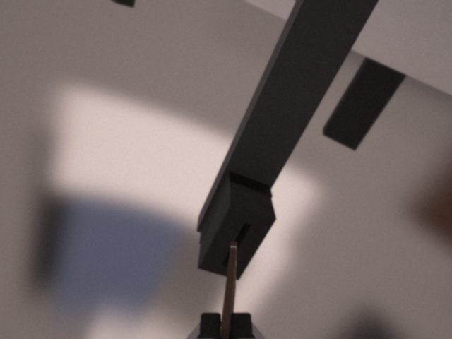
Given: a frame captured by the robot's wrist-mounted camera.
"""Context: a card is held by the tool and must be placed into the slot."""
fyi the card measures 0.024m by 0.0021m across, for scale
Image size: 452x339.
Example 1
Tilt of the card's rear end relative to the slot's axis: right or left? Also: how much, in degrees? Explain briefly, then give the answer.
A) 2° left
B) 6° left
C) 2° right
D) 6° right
Leading end at (233, 265)
20 mm back along its center line: (228, 314)
If it were straight, that would be at (234, 313)
The difference has a component of 6.3 px left
At about 3.16 px/mm, that's 6.3 / 3.16 = 2.0 mm
Its rear end leans asin(2.0 / 20) = 6° that way, so its leading end points right
Final answer: B

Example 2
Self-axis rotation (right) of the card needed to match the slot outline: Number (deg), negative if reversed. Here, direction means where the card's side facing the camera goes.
+22
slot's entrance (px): (235, 245)
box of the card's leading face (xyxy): [230, 241, 236, 286]
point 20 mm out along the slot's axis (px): (237, 285)
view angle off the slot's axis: 43°
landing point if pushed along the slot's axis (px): (233, 244)
